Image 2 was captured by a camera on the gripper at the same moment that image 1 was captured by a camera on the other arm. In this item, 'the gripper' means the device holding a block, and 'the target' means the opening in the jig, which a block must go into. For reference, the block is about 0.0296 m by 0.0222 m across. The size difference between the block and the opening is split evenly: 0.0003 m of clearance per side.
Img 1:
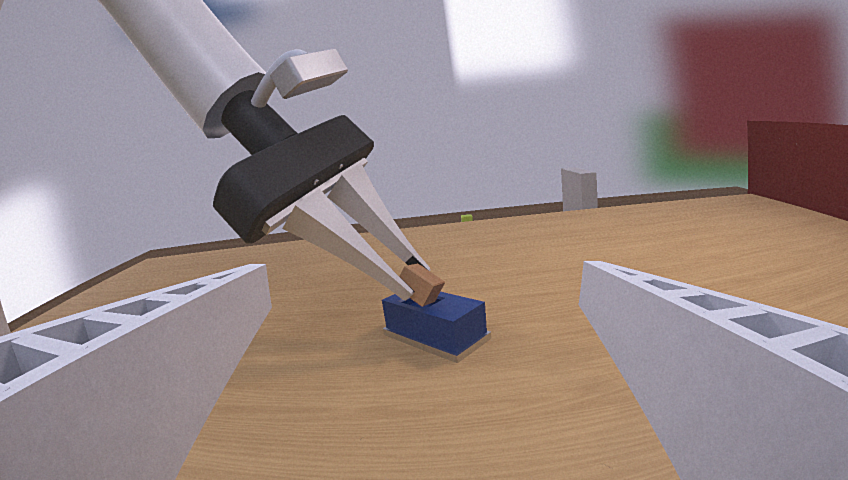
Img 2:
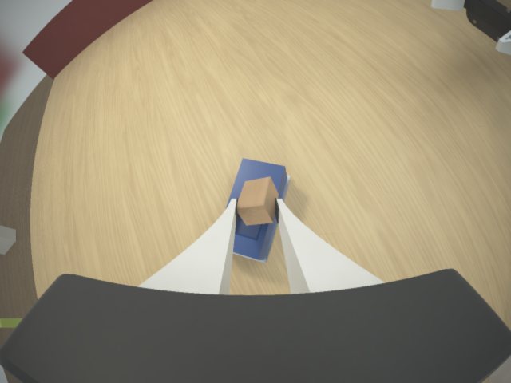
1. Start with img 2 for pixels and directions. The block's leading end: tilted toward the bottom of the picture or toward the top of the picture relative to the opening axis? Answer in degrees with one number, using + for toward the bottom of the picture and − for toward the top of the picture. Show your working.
Leading end at (263, 210)
20 mm back along its center line: (253, 192)
If it were straight, that would be at (258, 204)
The difference has a component of 13.1 px toward the top of the picture
At about 1.33 px/mm, that's 13.1 / 1.33 = 9.8 mm
Its tail end leans asin(9.8 / 20) = 29° that way, so its leading end points toward the bottom of the picture
Answer: 29
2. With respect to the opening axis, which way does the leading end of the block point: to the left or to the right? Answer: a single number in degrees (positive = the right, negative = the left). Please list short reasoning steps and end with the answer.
Leading end at (263, 210)
20 mm back along its center line: (253, 192)
If it were straight, that would be at (258, 204)
The difference has a component of 5.8 px to the left
At about 1.36 px/mm, that's 5.8 / 1.36 = 4.3 mm
Its tail end leans asin(4.3 / 20) = 12° that way, so its leading end points to the right
Answer: 12
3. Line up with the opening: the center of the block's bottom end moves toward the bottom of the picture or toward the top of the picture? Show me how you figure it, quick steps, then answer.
Leading end at (263, 210), opening at (248, 217)
Gap along the axis ≈ 11.0 mm
Pushed straight in, it lands at (265, 213)
Its miss has a component of 3.5 px toward the top of the picture
Scale that way ≈ 1.16 px/mm
Offset = 3.5 / 1.16 = 3.0 mm
Answer: Down
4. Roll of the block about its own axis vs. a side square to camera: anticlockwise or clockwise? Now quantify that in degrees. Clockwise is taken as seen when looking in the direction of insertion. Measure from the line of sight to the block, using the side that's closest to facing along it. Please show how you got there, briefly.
Across its leading end, its midline runs from (251, 211) to (275, 208)
Square to the camera, that would run from (252, 216) to (274, 203)
So it's rolled about 31° clockwise
Answer: Clockwise, 31°
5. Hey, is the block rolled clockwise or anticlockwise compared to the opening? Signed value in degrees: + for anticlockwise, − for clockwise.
14
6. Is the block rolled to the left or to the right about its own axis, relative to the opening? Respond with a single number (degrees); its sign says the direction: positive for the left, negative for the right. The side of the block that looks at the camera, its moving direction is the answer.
-14
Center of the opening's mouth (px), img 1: (421, 299)
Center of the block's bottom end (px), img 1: (414, 294)
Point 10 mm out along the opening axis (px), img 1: (419, 289)
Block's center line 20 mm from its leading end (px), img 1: (425, 274)
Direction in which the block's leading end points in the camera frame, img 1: [-0.43, 0.86, 0.26]
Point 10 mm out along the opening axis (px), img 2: (245, 215)
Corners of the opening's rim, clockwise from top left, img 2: (241, 197), (266, 203), (255, 238), (230, 230)
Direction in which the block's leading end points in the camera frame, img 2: [0.40, 0.71, 0.58]
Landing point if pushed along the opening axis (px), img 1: (416, 306)
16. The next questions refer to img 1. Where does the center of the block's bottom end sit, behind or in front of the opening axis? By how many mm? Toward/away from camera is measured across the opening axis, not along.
In front, 14.3 mm
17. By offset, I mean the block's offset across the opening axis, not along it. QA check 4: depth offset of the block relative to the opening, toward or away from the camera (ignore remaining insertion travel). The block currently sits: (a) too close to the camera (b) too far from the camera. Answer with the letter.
a
